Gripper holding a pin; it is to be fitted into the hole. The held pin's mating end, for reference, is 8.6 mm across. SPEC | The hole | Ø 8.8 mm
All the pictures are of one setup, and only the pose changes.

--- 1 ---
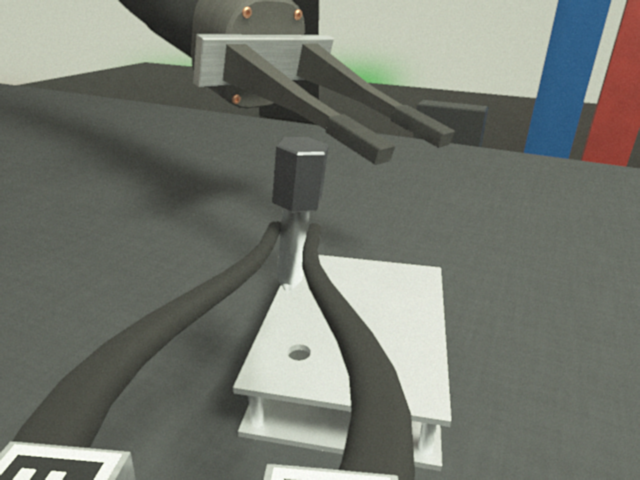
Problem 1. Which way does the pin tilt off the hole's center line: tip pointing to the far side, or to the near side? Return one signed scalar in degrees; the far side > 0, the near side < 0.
1
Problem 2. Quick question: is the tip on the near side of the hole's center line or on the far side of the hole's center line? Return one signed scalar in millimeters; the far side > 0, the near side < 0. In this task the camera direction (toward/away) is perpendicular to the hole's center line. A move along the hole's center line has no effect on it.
1.0
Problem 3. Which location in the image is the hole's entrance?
(299, 352)

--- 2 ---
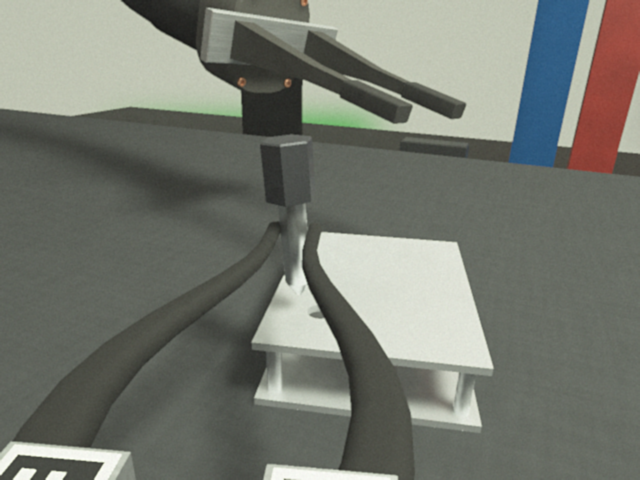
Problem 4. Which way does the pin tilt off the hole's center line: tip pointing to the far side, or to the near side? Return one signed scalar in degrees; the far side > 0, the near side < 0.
-1
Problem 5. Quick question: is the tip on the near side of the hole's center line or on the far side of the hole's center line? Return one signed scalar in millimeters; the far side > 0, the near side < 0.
0.6
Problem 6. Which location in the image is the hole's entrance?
(319, 311)

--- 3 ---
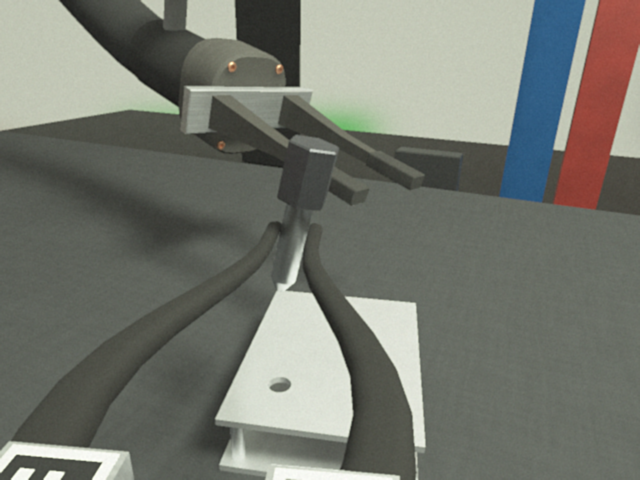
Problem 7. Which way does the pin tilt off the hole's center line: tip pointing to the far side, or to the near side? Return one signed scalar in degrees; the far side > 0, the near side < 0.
4
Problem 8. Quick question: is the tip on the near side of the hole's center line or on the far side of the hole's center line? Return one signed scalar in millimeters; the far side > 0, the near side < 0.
-3.3
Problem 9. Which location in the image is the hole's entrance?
(279, 384)

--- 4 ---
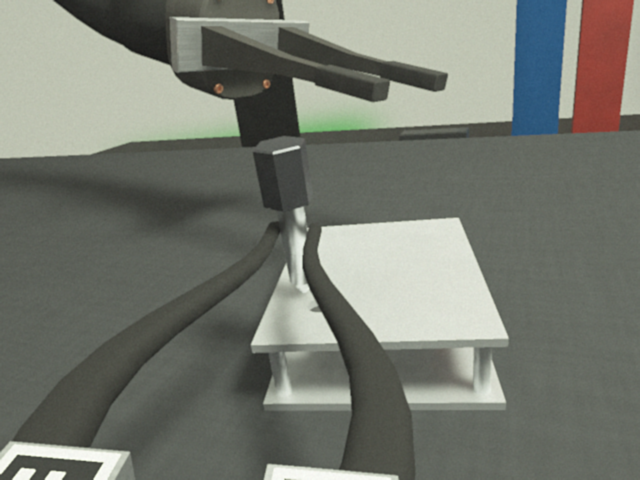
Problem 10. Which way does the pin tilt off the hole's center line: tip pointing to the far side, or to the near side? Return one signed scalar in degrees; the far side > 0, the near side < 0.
6
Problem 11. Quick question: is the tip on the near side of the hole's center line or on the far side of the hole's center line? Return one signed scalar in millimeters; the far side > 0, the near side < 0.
8.7
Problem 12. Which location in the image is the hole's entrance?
(320, 305)

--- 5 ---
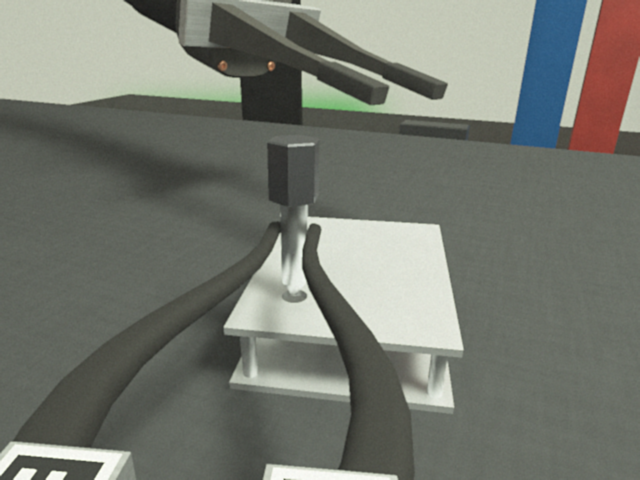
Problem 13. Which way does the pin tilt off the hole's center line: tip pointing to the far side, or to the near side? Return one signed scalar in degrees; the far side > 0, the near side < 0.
-2
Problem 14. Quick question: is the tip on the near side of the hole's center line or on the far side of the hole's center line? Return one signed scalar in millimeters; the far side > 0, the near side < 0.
-1.3
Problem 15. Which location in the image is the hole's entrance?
(294, 296)

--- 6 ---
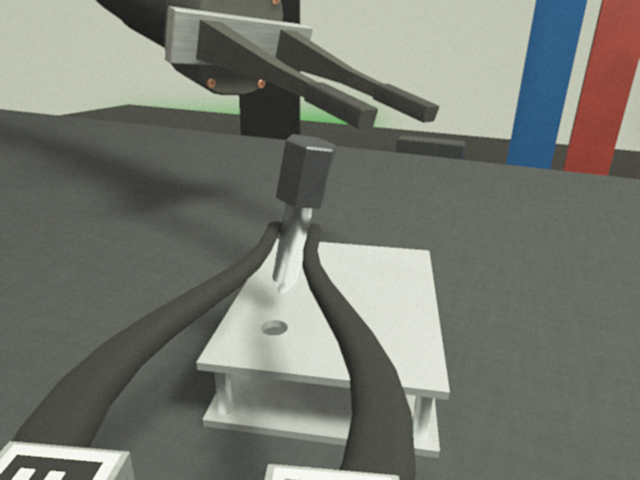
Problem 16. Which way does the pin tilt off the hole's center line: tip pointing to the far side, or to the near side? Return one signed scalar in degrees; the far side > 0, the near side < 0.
1
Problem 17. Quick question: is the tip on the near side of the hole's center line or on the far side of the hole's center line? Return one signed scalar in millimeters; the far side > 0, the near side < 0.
9.7
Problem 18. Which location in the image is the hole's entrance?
(274, 327)

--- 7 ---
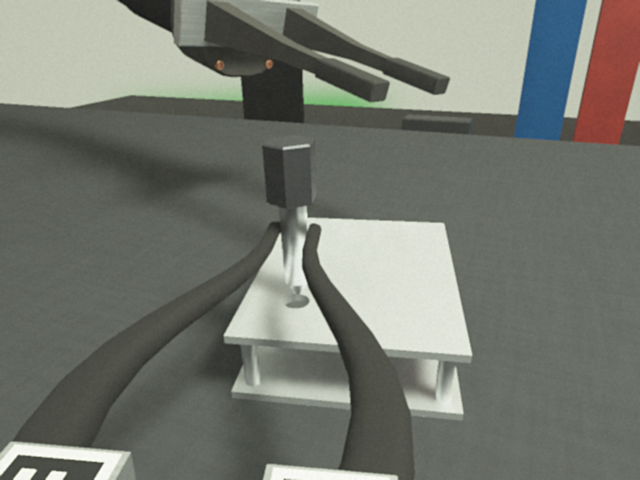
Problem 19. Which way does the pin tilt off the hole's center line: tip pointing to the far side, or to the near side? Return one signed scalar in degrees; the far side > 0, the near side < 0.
0
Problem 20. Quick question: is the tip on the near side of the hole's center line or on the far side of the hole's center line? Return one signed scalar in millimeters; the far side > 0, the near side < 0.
4.1
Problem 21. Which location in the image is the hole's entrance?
(296, 301)
